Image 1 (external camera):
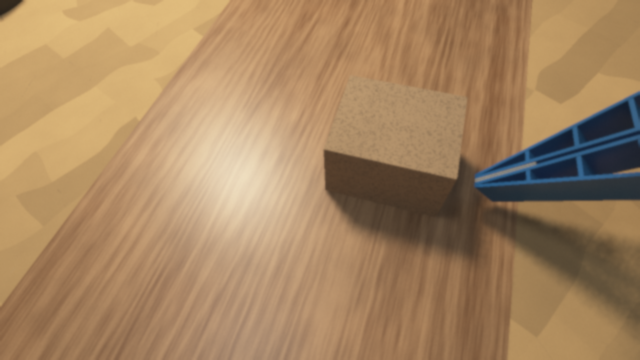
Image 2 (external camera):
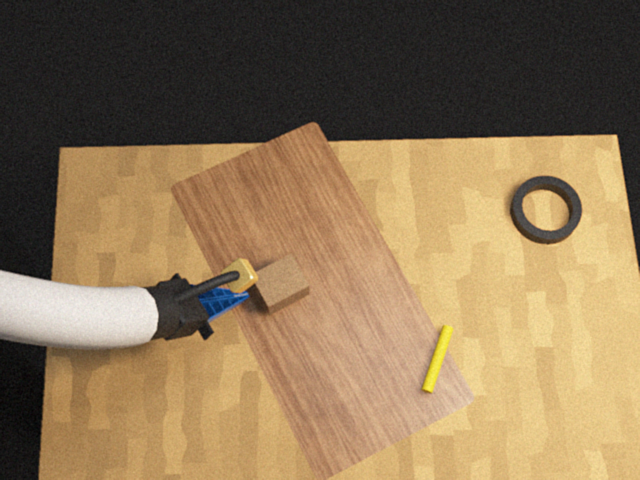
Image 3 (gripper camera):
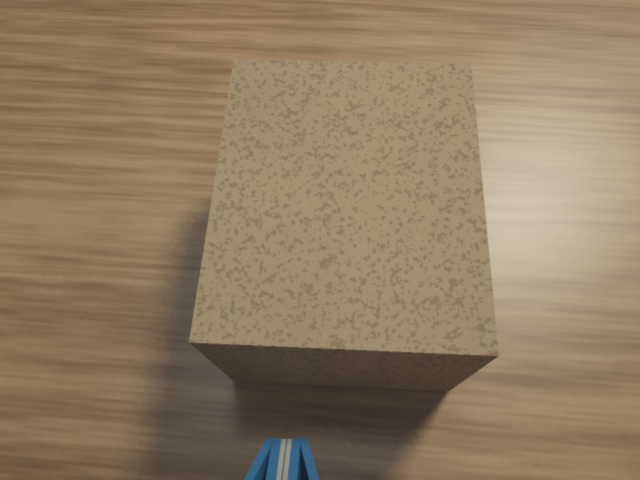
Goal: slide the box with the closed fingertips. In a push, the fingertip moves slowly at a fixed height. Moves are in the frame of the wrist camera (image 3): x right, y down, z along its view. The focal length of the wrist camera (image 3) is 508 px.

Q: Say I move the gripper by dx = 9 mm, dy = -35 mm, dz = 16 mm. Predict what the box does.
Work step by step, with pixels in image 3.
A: The push goes from [288, 474] to [331, 300].
In image 3, it goes mostly up.
The center of mass is at [345, 231]. Projected to the push's height, it's at [344, 242].
The push's line passes through the center of mass.
Pushing up, through the center of mass, slides it with almost no turn.
Answer: It slides along with almost no turn.
